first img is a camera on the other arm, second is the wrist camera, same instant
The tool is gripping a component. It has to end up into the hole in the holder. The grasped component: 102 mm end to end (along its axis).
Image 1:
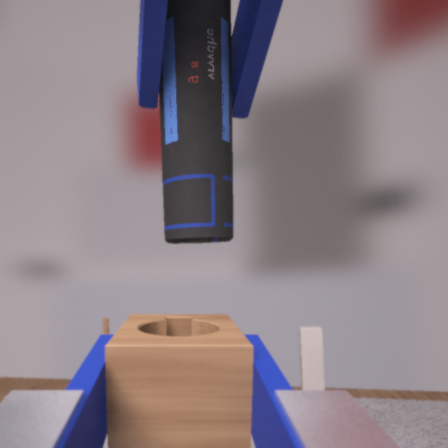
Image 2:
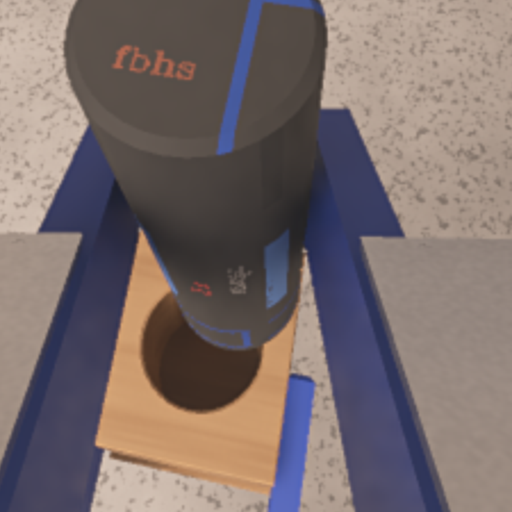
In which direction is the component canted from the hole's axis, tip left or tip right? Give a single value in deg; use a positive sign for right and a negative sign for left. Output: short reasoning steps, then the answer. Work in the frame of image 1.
Tip at (199, 242)
50 mm back along its center line: (195, 93)
If it were straight, that would be at (200, 93)
The difference has a component of 4.9 px left
At about 2.94 px/mm, that's 4.9 / 2.94 = 1.7 mm
Its back end leans asin(1.7 / 50) = 2° that way, so its tip points right
Final answer: 2

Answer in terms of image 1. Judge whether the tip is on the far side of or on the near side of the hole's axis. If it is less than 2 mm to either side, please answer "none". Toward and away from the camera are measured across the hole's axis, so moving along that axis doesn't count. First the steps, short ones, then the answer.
Tip at (199, 242), hole at (179, 326)
Gap along the axis ≈ 29.2 mm
Pushed straight in, it lands at (198, 321)
Its miss has a component of 4.5 px to the far side
Scale that way ≈ 0.57 px/mm
Offset = 4.5 / 0.57 = 7.9 mm
Final answer: Far side

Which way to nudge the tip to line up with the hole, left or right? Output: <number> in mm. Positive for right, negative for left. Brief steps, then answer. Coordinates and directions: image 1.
Tip at (199, 242), hole at (179, 326)
Gap along the axis ≈ 29.2 mm
Pushed straight in, it lands at (198, 321)
Its miss has a component of 19.2 px right
Scale that way ≈ 2.78 px/mm
Offset = 19.2 / 2.78 = 6.9 mm
Final answer: -6.9
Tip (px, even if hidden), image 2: (238, 285)
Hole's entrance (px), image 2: (202, 342)
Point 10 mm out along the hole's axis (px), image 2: (200, 334)
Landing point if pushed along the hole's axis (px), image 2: (239, 314)

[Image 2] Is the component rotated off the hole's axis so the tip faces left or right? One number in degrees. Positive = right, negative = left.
2

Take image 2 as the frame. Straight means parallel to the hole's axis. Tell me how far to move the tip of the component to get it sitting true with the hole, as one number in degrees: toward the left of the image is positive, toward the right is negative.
2°

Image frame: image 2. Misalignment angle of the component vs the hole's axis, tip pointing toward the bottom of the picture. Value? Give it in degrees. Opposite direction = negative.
0
